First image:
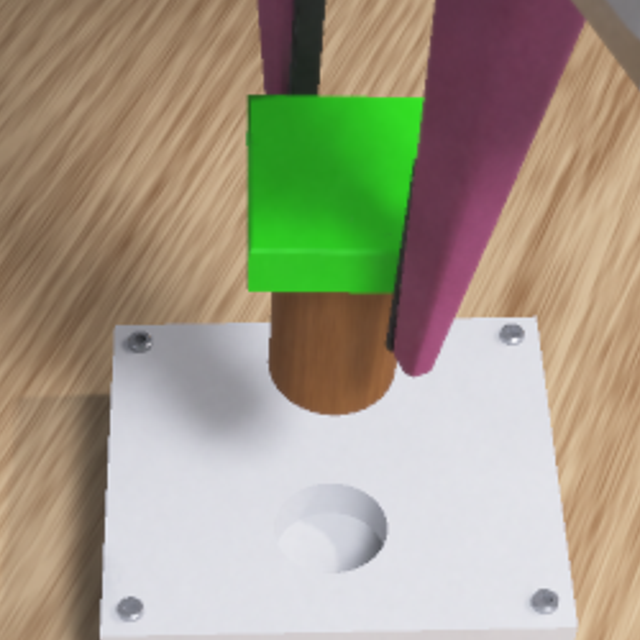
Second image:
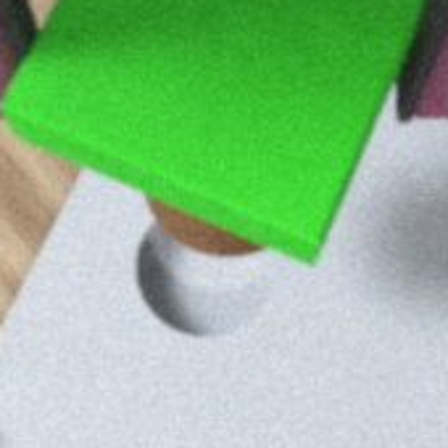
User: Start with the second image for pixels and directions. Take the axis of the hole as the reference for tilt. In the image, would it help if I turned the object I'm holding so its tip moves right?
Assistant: No
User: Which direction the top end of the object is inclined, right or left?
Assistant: It is inclined to the left.
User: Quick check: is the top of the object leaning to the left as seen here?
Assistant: Yes.
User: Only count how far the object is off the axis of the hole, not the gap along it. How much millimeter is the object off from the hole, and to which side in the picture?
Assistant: 1.0 mm to the left
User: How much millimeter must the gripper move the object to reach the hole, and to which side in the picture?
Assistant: 1.0 mm to the right
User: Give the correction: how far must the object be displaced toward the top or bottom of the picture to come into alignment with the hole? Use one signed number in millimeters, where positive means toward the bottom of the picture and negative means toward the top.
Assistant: +1.3 mm
